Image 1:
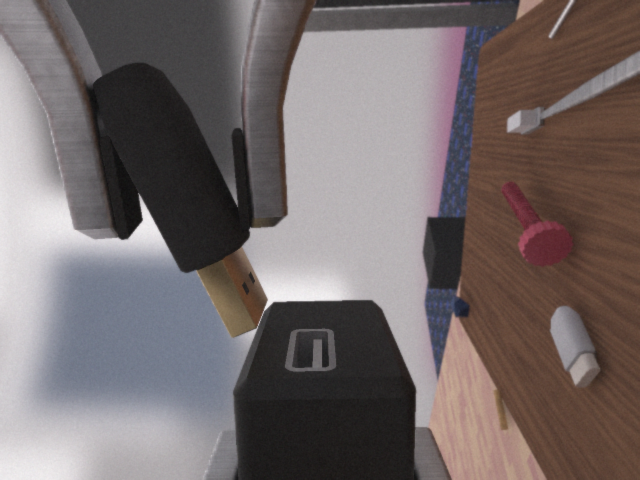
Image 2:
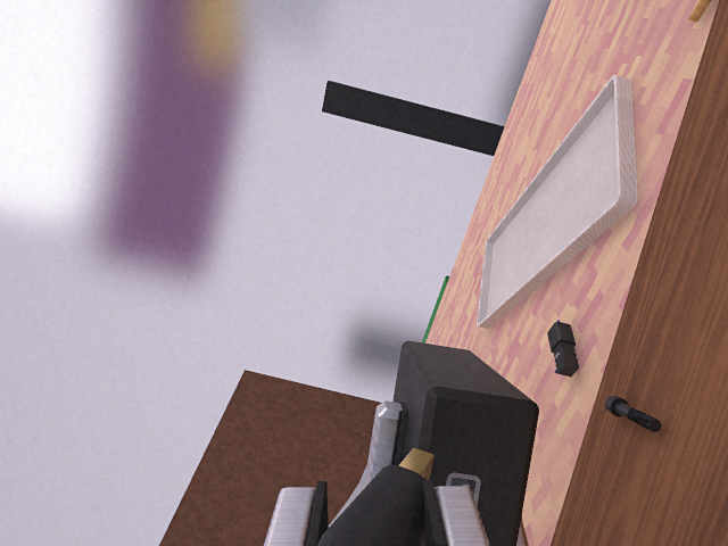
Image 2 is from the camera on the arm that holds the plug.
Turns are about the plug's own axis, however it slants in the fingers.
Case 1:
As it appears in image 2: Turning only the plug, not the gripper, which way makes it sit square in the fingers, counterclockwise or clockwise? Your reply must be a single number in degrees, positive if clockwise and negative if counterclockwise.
-11.9

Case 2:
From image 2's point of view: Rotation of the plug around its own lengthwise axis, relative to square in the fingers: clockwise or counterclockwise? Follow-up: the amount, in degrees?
11.9 degrees clockwise

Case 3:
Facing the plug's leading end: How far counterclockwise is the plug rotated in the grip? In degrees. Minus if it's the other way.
11.9

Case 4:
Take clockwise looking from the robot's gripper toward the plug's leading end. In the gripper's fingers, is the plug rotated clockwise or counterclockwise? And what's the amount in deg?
11.9 degrees clockwise
